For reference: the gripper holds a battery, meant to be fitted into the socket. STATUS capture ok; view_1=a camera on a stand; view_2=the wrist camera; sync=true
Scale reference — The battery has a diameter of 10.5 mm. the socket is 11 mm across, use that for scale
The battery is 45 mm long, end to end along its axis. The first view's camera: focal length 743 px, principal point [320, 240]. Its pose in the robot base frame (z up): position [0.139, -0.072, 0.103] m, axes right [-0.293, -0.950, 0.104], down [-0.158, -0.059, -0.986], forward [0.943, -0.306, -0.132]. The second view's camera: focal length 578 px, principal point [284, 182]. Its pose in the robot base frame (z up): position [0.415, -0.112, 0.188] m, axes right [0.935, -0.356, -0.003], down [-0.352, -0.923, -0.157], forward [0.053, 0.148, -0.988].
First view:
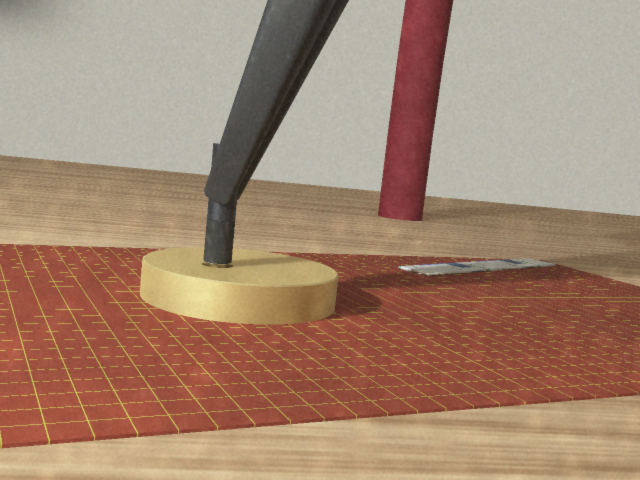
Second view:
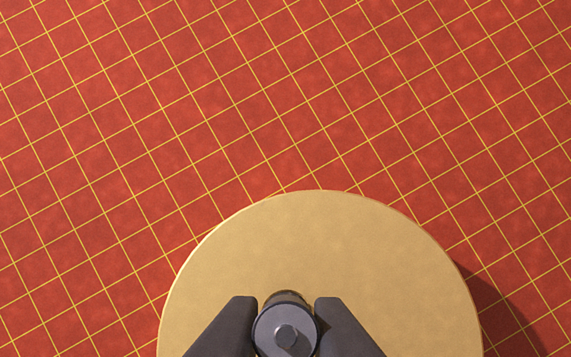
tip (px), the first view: [217, 261]
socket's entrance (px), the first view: [217, 264]
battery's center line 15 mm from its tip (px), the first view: [220, 222]
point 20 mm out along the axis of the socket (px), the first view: [222, 211]
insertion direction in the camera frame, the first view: [-0.10, 0.99, 0.13]
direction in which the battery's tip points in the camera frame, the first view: [-0.10, 0.99, 0.13]
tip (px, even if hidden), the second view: [285, 315]
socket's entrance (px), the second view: [286, 315]
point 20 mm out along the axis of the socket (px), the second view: [286, 322]
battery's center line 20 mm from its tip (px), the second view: [285, 322]
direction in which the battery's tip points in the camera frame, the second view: [0.00, 0.16, 0.99]
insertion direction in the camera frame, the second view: [0.00, 0.16, 0.99]
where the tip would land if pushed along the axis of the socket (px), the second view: [285, 315]
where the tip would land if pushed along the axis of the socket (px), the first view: [217, 264]
